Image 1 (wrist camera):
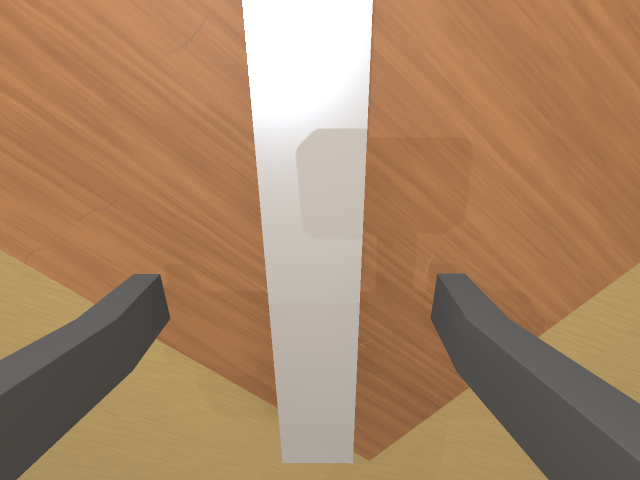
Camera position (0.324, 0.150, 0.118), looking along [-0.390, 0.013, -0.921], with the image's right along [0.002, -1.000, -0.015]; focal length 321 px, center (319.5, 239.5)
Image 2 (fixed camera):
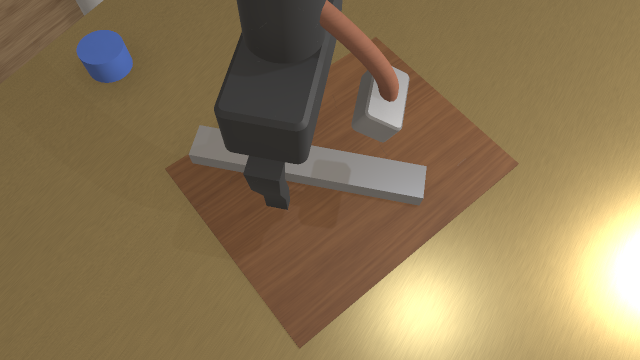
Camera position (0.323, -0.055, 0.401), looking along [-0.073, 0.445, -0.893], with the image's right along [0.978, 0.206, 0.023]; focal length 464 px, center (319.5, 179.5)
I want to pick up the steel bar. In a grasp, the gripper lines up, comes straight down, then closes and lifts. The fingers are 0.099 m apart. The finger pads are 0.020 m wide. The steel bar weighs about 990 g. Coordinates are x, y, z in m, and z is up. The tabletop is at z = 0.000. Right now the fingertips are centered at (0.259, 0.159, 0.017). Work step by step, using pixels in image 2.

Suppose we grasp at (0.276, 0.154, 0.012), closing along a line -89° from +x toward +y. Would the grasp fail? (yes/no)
Open fingertips: (297, 210) and (318, 120)
Their height above the table: 0.012 m
Way in: clear.
The fingers overlap it by 0.004 m from their tips.
Width at the pads: 0.033 m
Once gripped, the pads press on it head-on.
Weight: about 990 g
Center of mass: (307, 164), 0.001 m horizontally from the middle of where it's gripped
The pads can hold that.
Answer: no
